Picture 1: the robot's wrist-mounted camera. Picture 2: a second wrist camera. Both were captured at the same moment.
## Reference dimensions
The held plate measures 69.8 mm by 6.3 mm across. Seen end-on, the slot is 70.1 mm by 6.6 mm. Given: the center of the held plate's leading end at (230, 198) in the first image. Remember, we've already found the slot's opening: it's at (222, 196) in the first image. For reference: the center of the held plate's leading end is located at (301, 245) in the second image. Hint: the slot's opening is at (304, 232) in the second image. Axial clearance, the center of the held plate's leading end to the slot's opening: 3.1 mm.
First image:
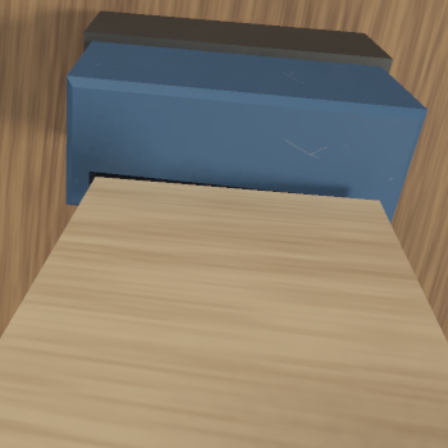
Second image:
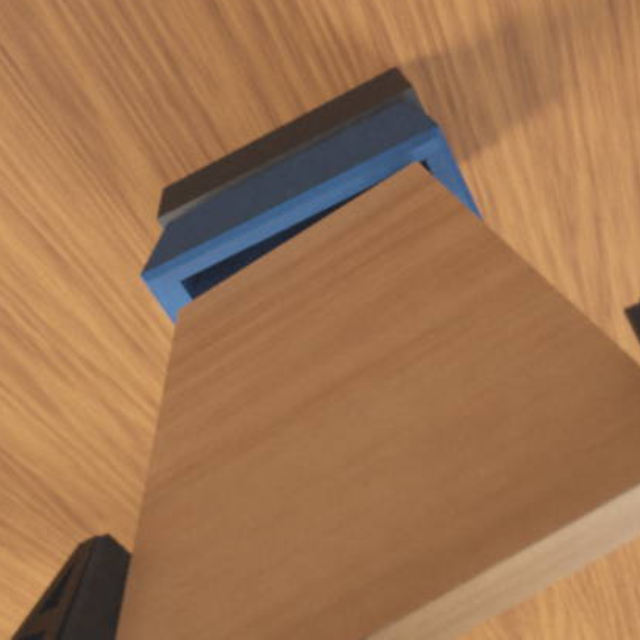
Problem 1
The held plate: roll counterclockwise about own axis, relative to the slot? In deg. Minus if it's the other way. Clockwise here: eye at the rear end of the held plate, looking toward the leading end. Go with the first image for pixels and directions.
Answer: +4

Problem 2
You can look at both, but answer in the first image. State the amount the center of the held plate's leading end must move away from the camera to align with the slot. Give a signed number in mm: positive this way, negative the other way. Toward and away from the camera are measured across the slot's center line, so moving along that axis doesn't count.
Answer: +1.0

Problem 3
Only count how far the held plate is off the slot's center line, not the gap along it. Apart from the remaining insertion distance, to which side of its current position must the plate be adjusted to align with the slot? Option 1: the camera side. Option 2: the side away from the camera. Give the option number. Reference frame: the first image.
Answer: 2

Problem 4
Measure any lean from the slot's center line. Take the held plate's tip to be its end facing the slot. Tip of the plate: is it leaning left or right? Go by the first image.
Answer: Right.

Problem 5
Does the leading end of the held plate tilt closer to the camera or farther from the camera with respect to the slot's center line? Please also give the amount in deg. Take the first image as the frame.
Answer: farther, 3°

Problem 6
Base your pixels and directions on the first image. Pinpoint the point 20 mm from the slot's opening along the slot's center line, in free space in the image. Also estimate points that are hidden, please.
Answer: (226, 242)

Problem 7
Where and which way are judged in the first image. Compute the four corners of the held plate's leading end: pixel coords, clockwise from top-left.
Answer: (95, 176), (379, 200), (374, 223), (96, 197)

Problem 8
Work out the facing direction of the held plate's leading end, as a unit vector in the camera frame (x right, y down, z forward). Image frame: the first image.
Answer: [0.18, -0.38, 0.91]

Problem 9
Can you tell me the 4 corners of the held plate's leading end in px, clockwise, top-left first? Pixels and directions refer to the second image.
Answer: (178, 309), (416, 160), (428, 180), (193, 326)

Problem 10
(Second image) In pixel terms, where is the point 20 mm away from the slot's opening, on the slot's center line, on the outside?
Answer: (307, 272)

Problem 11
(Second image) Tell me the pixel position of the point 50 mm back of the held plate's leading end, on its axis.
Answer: (337, 381)

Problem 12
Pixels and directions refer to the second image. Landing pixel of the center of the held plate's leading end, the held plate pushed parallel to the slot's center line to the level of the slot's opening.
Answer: (301, 239)

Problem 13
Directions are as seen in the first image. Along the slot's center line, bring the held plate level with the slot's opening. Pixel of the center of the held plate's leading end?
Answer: (229, 192)

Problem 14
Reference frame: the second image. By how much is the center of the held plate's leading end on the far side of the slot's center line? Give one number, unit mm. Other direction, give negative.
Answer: +1.9
